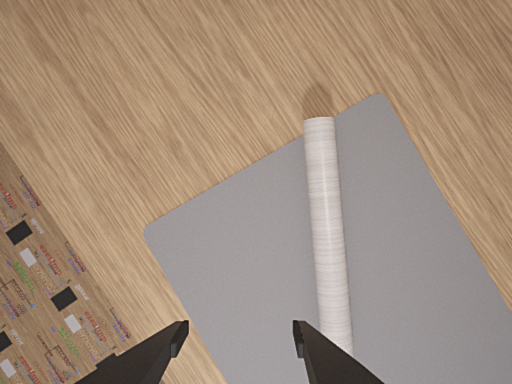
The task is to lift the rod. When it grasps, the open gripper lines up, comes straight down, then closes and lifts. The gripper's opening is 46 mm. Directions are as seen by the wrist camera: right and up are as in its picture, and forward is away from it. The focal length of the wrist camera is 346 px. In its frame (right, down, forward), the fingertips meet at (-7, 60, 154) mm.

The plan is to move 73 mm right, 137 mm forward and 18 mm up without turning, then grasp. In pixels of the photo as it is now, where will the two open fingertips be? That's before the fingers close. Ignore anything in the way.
(306, 241) and (361, 241)

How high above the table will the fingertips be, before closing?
24 mm

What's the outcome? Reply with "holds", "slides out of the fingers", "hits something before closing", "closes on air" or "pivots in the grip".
slides out of the fingers

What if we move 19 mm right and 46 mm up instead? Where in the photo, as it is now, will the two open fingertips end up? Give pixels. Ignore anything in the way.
(232, 222) and (336, 222)

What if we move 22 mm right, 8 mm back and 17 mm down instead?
(238, 373) and (347, 373)
